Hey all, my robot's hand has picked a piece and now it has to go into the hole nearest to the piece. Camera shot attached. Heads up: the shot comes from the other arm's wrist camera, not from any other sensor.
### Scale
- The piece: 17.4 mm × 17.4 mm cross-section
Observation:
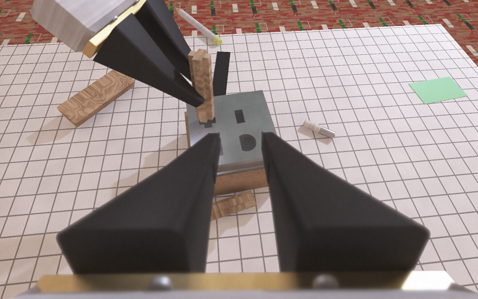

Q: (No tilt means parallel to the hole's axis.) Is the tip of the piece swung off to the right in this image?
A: No.

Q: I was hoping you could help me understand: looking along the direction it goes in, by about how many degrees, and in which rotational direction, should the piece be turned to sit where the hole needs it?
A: 24° counterclockwise

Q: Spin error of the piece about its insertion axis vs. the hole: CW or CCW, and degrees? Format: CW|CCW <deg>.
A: CW 24

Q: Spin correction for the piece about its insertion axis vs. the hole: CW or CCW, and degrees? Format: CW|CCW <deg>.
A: CCW 24

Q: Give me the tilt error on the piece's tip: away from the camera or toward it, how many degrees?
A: Toward the camera, 8°

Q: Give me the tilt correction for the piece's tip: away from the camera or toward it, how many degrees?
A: Away from the camera, 8°
